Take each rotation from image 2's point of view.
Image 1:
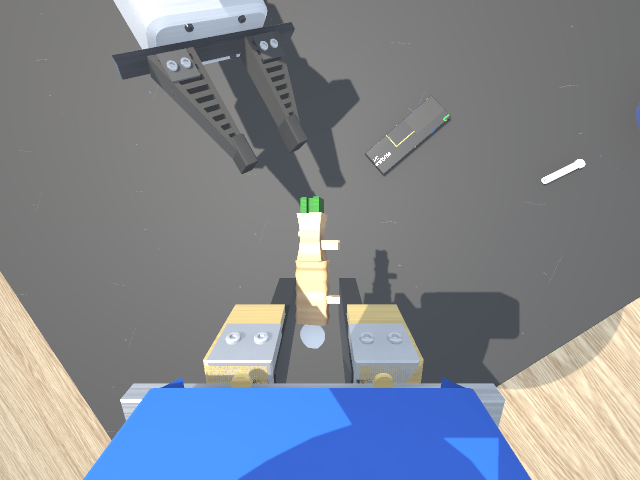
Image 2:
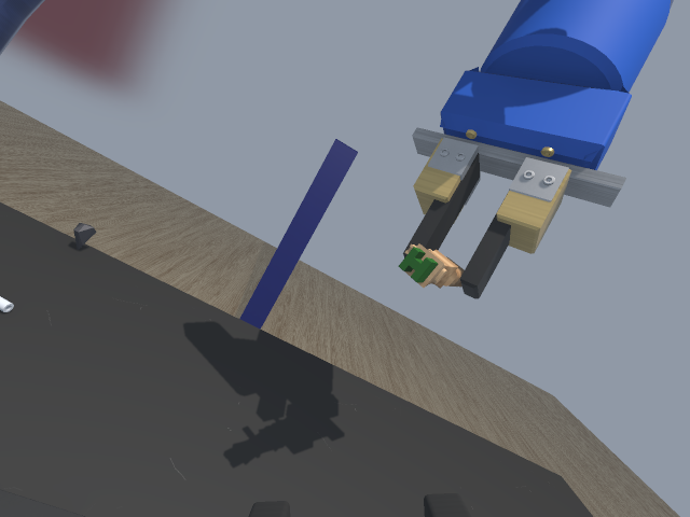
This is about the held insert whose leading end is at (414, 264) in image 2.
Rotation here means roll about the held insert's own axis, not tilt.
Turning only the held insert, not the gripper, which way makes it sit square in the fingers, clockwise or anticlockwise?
anticlockwise
